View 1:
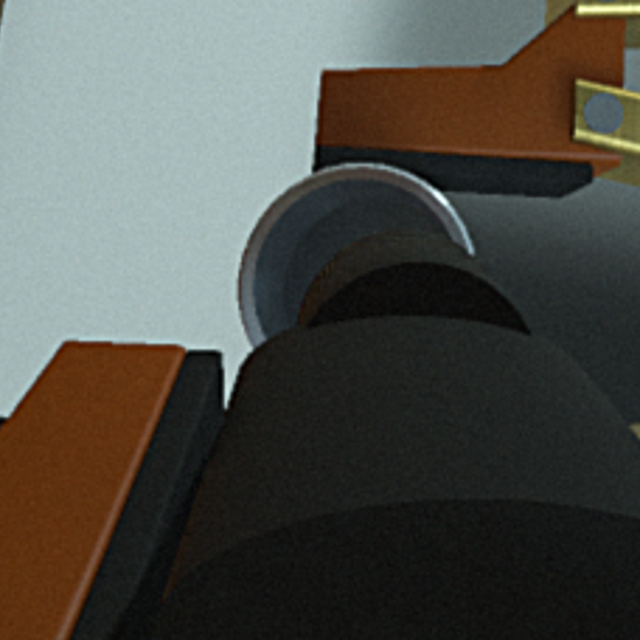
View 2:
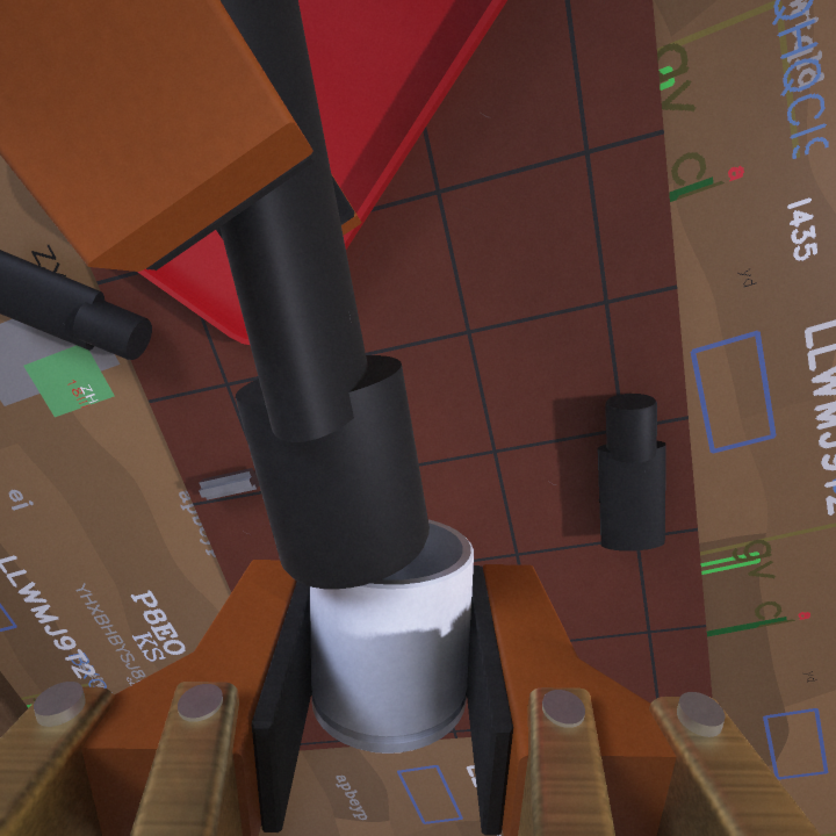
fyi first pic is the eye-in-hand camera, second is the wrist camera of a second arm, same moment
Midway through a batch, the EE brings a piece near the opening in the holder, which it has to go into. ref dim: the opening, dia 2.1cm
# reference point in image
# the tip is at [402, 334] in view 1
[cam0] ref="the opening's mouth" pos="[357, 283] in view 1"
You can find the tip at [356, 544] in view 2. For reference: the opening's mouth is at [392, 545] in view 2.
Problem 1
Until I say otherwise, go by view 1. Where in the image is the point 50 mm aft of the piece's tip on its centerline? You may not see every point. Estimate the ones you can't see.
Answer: [439, 487]
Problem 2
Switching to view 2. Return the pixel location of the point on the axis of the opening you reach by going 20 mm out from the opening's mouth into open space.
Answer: [394, 413]
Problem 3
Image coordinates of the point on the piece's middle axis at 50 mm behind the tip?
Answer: [270, 153]
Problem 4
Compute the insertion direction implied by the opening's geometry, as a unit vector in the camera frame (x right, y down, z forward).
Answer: [-0.03, 0.98, 0.21]
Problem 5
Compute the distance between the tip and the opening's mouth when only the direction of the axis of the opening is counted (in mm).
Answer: 2.3 mm
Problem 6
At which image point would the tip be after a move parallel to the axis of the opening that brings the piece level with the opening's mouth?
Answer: [356, 559]
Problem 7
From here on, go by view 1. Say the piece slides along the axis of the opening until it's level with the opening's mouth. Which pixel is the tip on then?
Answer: [403, 334]
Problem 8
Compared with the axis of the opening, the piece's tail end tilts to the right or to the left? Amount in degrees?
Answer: right, 6°
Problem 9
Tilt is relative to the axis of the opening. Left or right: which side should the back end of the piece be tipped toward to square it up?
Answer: Left
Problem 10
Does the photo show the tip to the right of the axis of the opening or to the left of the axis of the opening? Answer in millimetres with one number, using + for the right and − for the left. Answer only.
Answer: 4.8
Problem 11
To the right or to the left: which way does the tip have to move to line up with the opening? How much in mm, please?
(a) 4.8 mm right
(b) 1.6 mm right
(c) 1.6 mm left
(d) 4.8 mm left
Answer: d
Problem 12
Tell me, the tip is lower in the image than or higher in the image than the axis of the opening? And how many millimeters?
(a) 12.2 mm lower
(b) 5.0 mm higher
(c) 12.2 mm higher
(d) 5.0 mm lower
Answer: d
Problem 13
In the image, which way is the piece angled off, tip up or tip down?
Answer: Tip up
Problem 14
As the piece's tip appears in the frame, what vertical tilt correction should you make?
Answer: Tip tilted down
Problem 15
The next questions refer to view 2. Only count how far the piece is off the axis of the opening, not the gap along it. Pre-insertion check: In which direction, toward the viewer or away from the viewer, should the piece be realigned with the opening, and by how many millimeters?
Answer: Away from the viewer, 4.7 mm
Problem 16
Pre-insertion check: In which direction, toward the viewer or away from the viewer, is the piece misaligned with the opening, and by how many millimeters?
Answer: Toward the viewer, 4.7 mm
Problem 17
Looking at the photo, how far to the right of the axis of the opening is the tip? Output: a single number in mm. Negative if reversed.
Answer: -5.1
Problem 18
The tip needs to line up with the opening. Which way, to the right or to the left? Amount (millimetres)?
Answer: right, 5.1 mm
